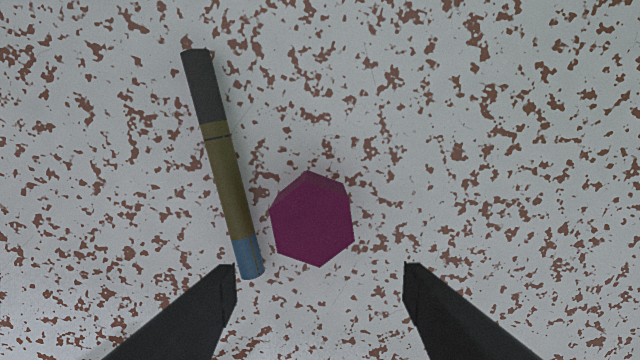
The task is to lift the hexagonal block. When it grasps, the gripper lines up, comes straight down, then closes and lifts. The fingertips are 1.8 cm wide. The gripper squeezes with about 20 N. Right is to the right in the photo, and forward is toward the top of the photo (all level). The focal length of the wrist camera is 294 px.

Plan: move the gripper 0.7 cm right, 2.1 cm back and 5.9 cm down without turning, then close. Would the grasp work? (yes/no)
no
